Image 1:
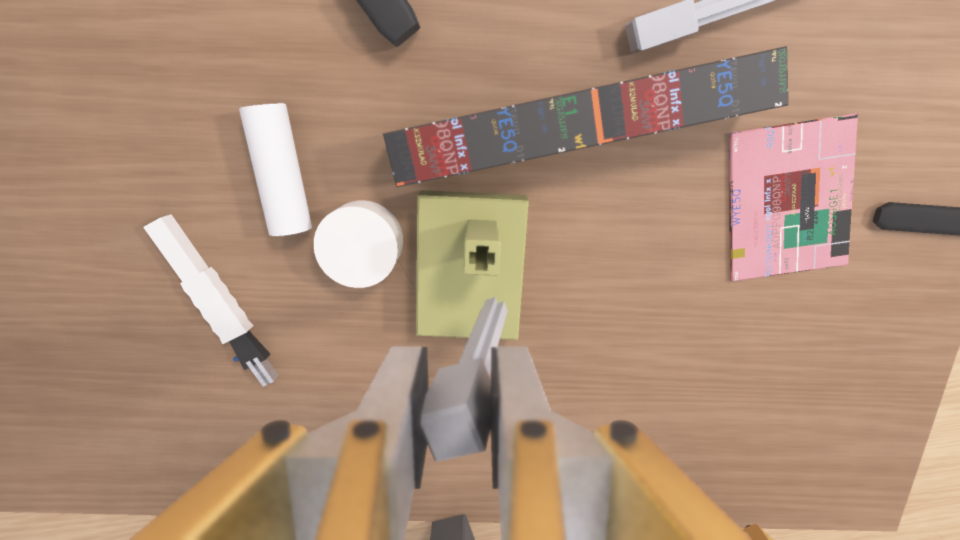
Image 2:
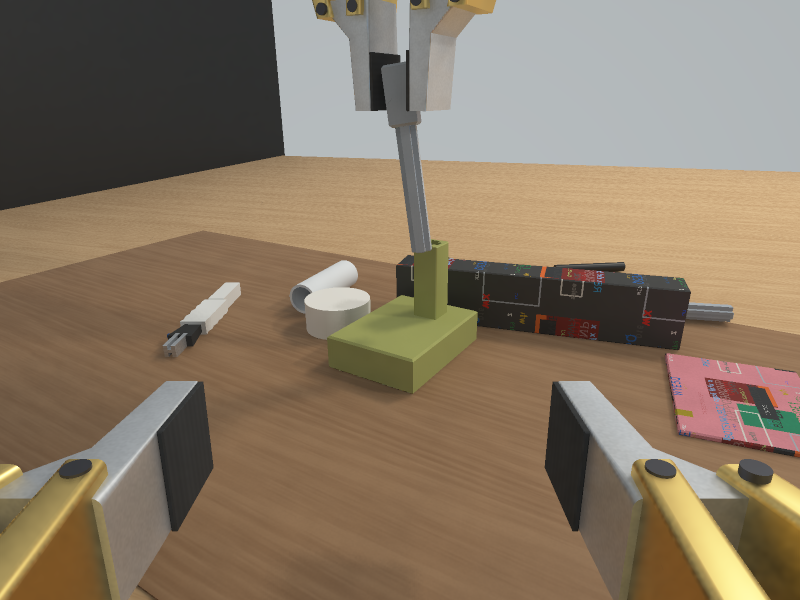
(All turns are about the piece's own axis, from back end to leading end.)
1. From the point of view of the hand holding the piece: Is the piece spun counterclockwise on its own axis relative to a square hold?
Yes
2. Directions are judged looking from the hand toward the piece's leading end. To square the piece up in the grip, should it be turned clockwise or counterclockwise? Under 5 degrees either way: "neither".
Clockwise
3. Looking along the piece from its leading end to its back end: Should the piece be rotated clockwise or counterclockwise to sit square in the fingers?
Counterclockwise
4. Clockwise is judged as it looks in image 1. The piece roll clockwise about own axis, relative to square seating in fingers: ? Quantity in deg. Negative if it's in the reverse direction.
-20
